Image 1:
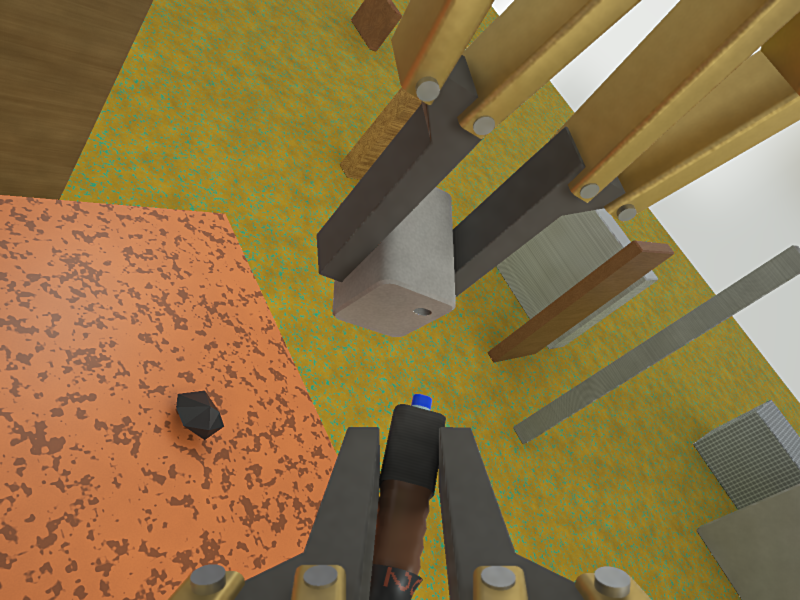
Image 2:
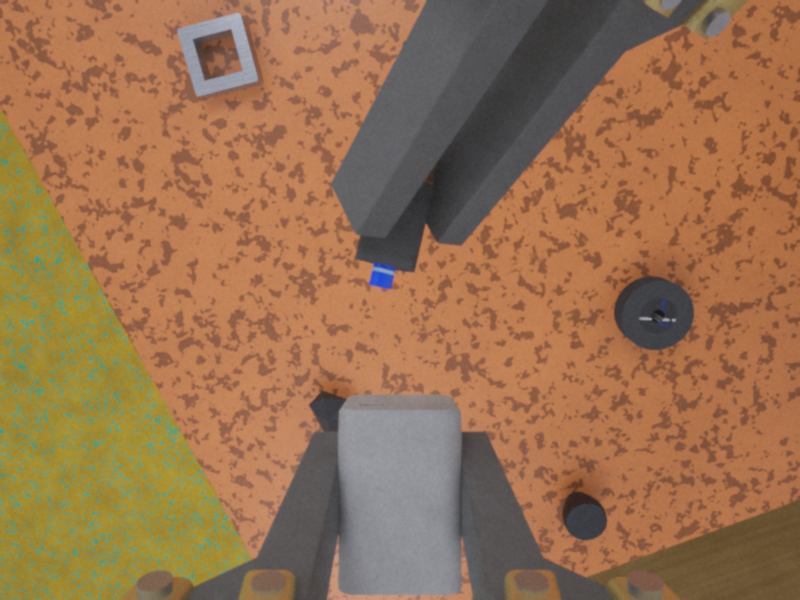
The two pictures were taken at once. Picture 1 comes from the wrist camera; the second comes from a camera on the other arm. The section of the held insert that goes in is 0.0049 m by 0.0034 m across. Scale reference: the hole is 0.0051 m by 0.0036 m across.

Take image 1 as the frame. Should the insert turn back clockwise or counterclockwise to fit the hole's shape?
clockwise
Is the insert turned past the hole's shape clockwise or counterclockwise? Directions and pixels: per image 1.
counterclockwise
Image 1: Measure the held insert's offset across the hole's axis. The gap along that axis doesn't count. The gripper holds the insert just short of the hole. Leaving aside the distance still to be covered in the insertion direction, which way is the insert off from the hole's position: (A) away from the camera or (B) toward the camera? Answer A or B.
B
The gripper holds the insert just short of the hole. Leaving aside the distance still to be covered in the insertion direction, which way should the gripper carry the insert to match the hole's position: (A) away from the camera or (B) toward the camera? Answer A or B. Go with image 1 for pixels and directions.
A
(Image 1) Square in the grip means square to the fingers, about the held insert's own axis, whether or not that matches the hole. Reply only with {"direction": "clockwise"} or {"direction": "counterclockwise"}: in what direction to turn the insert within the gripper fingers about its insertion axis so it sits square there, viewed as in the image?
{"direction": "counterclockwise"}
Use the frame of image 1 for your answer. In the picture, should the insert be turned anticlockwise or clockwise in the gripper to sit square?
anticlockwise
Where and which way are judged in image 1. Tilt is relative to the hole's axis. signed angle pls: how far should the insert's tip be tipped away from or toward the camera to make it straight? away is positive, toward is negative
-8°
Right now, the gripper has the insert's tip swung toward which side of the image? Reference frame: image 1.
Right
